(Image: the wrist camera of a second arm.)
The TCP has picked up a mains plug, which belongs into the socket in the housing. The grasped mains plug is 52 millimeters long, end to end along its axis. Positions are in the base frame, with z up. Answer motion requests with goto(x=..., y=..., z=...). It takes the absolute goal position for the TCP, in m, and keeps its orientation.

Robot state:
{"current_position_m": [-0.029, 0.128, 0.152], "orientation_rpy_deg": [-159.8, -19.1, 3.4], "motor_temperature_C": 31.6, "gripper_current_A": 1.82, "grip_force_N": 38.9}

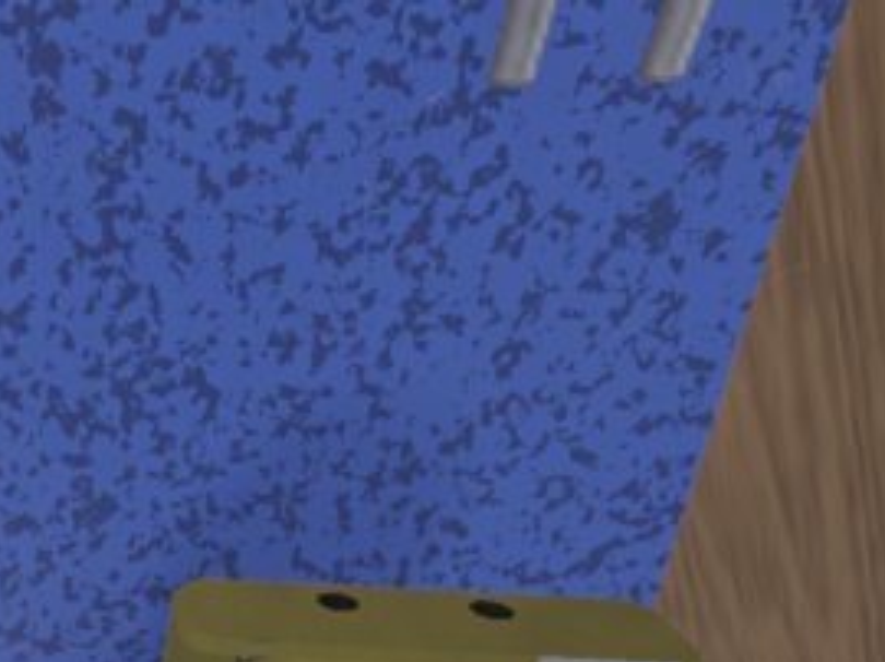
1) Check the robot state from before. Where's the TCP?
[-0.029, 0.128, 0.152]
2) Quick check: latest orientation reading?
[-159.8, -19.1, 3.4]
